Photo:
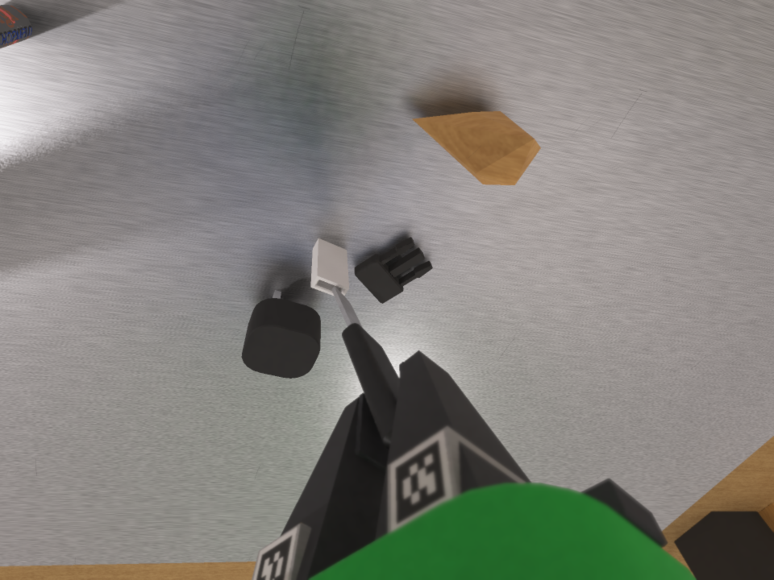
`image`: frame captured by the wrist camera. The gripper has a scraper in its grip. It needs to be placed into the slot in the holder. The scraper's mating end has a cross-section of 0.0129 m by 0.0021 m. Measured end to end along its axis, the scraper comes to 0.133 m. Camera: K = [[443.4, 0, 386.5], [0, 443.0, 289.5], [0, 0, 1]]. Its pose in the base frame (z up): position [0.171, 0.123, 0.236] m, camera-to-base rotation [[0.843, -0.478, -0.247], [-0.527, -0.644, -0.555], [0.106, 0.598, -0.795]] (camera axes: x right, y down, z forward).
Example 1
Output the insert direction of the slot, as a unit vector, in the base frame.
[0.00, 0.00, -1.00]

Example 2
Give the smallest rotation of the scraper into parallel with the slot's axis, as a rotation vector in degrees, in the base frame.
[9, -16, 0]

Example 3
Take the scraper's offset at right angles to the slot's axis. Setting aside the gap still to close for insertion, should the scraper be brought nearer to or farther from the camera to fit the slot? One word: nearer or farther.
nearer

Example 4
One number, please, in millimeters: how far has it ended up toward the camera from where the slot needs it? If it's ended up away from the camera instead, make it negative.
-2.0 mm

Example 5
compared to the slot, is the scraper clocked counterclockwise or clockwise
clockwise

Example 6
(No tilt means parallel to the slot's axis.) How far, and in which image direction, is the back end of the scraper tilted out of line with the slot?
8.3° to the right

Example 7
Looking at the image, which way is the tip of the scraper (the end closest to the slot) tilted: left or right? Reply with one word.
left

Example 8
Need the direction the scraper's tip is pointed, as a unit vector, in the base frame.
[-0.28, -0.15, -0.95]

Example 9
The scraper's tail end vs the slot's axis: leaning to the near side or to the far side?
near side

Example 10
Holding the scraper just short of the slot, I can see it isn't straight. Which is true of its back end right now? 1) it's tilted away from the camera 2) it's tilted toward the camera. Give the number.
2

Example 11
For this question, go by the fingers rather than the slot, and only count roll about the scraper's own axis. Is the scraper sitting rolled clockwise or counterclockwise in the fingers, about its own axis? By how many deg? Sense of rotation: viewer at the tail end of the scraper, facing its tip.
clockwise, 8.4 degrees

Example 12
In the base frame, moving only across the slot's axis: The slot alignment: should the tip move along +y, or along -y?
+y

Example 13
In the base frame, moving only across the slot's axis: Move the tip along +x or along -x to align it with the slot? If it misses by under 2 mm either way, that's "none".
-x

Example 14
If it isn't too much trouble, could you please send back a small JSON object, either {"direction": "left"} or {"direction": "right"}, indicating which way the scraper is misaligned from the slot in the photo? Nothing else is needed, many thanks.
{"direction": "right"}

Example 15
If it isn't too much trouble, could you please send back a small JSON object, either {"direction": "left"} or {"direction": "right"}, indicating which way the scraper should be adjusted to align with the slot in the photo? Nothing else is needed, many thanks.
{"direction": "left"}

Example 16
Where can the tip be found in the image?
(338, 291)

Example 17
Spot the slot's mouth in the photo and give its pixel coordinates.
(330, 287)

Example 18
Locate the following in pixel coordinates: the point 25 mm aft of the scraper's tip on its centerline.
(346, 308)

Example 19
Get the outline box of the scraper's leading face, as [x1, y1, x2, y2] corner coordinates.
[333, 286, 343, 296]

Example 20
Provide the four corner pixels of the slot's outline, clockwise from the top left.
(319, 280), (343, 289), (340, 294), (316, 285)

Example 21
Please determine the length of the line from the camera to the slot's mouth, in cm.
24.4 cm

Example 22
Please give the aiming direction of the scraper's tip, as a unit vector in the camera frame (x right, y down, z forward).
[-0.26, -0.33, 0.91]

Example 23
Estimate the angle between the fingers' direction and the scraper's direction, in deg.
18.8 degrees

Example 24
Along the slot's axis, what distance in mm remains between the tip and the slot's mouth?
0.7 mm

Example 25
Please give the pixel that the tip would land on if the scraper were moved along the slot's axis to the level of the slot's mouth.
(338, 290)
